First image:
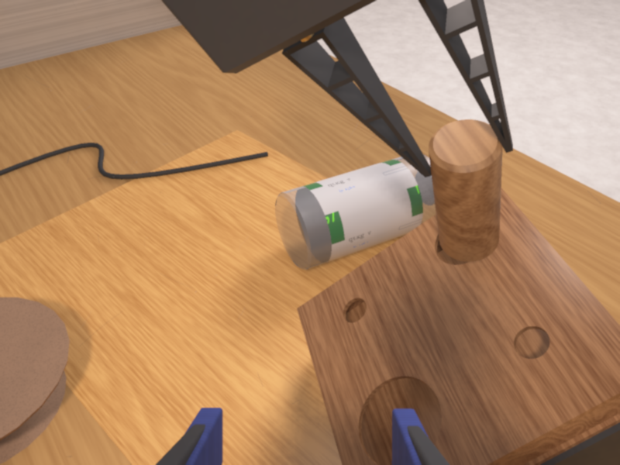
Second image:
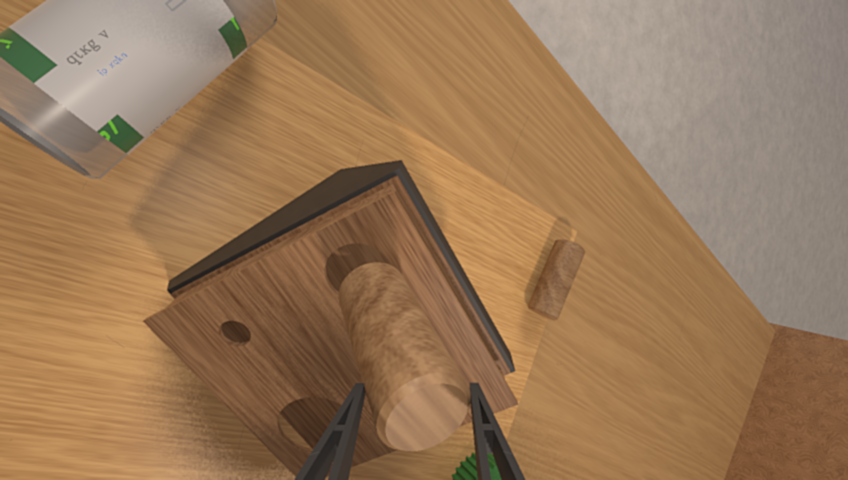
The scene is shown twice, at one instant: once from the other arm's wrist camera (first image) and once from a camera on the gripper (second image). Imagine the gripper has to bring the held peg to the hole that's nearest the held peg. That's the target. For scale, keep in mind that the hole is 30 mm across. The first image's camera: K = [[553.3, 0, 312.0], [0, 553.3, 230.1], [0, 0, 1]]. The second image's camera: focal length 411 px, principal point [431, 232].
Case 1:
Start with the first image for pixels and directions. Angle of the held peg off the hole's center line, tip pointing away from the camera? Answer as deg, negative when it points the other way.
11
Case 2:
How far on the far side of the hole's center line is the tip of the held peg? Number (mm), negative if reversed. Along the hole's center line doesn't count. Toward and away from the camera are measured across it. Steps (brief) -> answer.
The first image: tip at [468, 239], hole at [461, 239]
The second image: tip at [371, 290], hole at [358, 274]
Let g be the gap along the axis, d the offset away from the first image's camera, and s the offset to the right in the first image
s ≈ 3.0 mm
In the first image it looks -1.7 mm out along the axis: 0.65 g + 0.76 d - 0.01 s = -1.7
In the second image it looks 4.9 mm out along the axis: 0.52 g - 0.57 d - 0.64 s = 4.9
Solving: g = 5.5 mm, d = -6.9 mm
Answer: -6.9
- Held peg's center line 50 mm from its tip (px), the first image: [466, 175]
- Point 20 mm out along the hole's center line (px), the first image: [445, 218]
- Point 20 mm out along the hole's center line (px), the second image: [350, 299]
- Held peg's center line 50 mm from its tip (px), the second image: [406, 368]
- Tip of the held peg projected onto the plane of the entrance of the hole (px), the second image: [373, 283]
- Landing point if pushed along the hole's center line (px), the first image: [473, 245]
